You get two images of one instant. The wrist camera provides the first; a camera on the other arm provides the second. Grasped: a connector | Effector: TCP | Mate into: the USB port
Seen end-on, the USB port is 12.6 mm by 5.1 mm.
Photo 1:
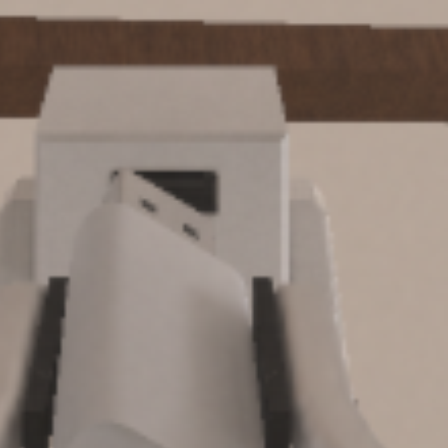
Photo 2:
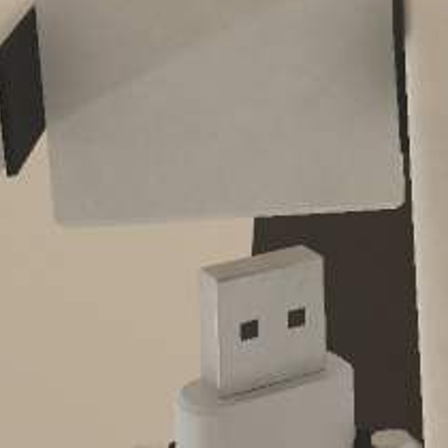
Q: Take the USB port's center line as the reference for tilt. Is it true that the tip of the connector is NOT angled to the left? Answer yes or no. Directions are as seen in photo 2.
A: yes
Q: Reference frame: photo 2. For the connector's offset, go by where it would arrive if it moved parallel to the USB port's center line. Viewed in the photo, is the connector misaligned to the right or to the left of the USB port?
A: Right
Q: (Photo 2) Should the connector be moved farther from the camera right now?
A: No
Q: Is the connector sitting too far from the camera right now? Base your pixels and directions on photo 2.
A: Yes
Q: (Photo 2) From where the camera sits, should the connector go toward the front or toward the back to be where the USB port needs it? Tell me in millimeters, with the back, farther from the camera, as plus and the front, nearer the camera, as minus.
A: -2.9 mm
